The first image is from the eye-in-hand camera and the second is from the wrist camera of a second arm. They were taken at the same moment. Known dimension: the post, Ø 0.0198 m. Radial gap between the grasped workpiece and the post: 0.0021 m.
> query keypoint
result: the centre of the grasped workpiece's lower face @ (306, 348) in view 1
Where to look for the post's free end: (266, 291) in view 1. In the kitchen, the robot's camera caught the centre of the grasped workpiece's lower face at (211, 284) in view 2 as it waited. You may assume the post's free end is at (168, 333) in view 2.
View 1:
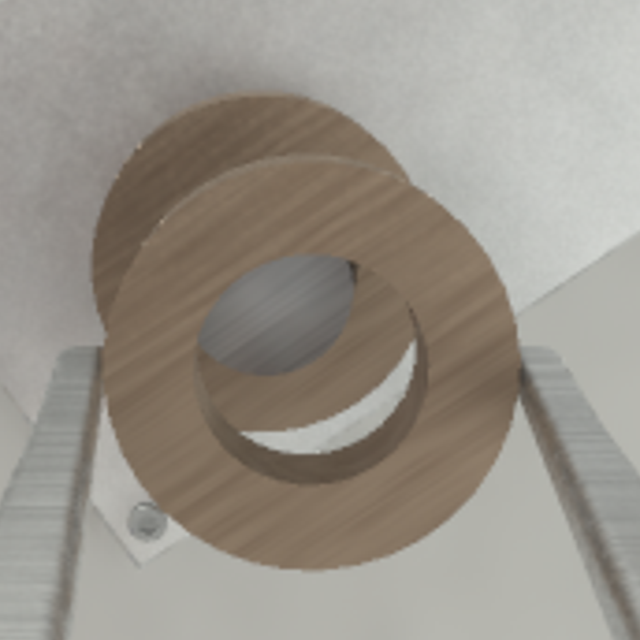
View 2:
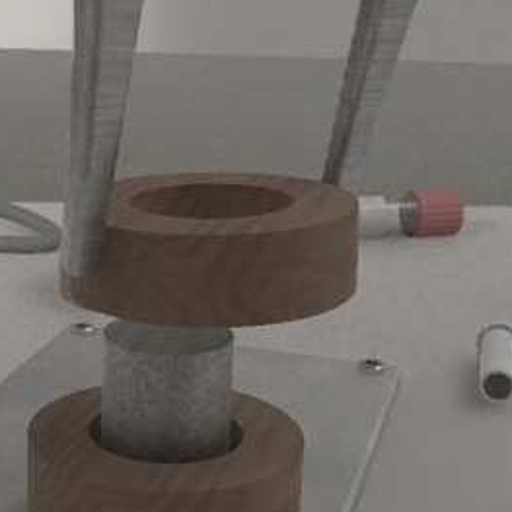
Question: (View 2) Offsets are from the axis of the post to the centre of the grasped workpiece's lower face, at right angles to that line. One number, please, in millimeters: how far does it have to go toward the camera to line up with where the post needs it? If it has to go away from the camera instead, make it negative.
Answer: -1.1 mm
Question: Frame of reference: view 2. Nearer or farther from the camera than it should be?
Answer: nearer
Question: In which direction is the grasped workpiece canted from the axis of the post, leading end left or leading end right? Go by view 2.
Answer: right
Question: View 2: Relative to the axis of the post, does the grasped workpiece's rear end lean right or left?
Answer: left
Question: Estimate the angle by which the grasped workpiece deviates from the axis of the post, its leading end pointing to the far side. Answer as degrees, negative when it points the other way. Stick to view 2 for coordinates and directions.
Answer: -1
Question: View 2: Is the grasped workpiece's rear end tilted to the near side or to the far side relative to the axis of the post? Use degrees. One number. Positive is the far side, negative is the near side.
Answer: +1
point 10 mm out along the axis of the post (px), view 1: (270, 308)
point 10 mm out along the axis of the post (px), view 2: (170, 269)
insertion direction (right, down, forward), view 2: [-0.02, 0.97, 0.25]
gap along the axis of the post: 8.2 mm
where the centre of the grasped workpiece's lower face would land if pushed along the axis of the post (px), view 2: (209, 337)
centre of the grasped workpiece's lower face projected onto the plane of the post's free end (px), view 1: (301, 332)
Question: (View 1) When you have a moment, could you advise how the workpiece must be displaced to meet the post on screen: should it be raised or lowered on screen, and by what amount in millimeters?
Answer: Raised, 4.8 mm
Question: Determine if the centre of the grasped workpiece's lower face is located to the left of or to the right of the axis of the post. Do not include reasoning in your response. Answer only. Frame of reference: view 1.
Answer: right
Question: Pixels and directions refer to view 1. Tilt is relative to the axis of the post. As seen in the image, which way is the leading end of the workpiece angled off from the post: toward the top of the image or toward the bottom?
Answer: bottom
